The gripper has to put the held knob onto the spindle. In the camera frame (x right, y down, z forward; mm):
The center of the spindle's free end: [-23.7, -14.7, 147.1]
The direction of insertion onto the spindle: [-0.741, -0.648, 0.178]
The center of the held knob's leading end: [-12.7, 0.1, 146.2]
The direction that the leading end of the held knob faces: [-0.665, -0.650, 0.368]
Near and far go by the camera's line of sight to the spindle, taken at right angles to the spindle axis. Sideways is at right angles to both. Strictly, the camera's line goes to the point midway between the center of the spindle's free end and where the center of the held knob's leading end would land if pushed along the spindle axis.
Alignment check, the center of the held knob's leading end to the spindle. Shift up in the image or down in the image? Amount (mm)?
up, 4 mm
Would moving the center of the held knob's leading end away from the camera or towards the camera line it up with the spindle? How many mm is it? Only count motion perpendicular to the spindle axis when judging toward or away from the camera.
towards, 2 mm
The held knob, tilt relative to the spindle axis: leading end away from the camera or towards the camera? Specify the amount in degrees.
away, 11°
